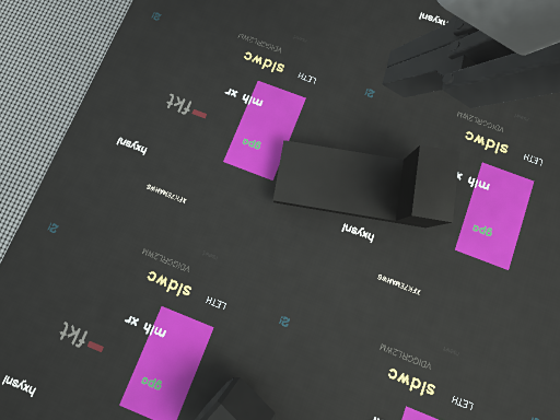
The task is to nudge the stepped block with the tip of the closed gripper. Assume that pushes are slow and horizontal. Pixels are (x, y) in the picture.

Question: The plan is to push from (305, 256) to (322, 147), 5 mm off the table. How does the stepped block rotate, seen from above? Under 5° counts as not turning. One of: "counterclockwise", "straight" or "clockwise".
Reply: clockwise
